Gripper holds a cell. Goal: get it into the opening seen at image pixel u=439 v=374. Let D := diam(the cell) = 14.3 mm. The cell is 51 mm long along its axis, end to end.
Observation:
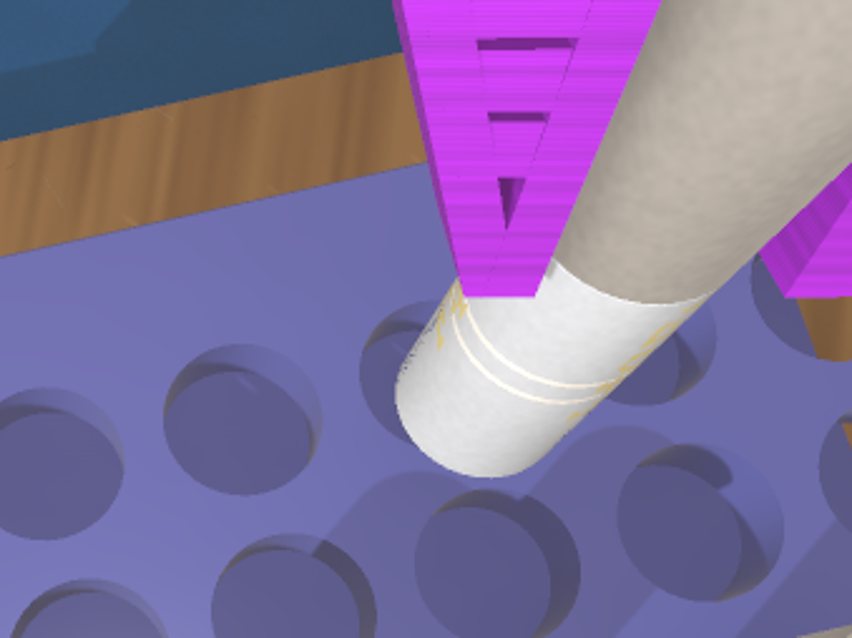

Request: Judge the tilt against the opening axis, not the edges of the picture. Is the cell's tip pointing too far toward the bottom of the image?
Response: Yes

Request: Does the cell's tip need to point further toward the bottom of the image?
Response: No

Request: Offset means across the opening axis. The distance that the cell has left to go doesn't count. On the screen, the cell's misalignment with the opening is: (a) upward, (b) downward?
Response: (b) downward

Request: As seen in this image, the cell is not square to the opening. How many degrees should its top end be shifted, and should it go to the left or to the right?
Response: 4 degrees, to the left

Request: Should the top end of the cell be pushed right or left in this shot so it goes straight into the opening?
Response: Left.

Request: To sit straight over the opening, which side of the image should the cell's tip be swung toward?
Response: Right
